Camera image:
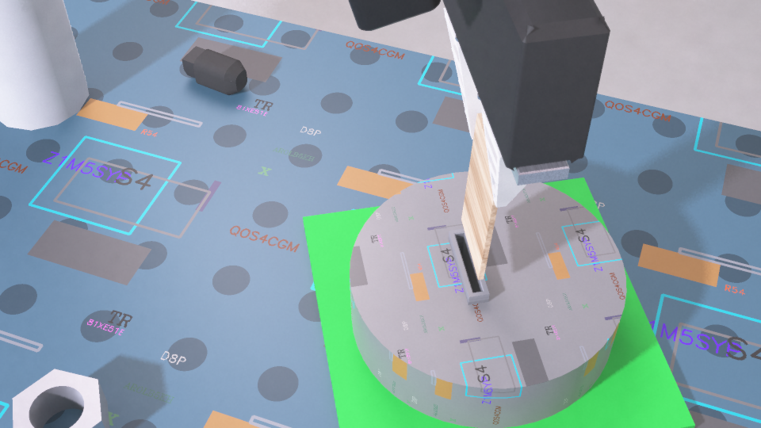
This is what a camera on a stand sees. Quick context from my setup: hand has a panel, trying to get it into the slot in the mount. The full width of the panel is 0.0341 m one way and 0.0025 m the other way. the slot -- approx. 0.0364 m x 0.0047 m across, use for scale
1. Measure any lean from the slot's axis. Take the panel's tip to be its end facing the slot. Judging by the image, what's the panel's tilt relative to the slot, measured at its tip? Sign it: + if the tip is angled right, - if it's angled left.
-2°

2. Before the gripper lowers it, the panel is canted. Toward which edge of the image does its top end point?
Right

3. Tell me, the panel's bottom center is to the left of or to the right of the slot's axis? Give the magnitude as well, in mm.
right, 1.1 mm

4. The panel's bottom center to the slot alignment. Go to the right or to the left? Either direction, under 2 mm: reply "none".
none

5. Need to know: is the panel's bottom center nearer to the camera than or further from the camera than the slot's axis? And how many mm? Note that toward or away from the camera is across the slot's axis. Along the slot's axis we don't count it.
further, 0.3 mm

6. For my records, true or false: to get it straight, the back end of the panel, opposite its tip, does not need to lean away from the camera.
False

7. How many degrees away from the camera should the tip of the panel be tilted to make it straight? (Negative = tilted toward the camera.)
-7°
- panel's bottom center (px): (472, 248)
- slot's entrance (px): (468, 261)
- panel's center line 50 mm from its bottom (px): (482, 186)
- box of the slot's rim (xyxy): [454, 232, 483, 292]
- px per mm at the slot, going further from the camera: 1.6
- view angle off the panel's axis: 33°
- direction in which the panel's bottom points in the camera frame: [-0.02, 0.56, 0.83]
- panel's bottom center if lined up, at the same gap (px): (469, 249)
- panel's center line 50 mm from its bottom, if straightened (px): (479, 175)
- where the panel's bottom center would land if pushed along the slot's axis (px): (470, 261)
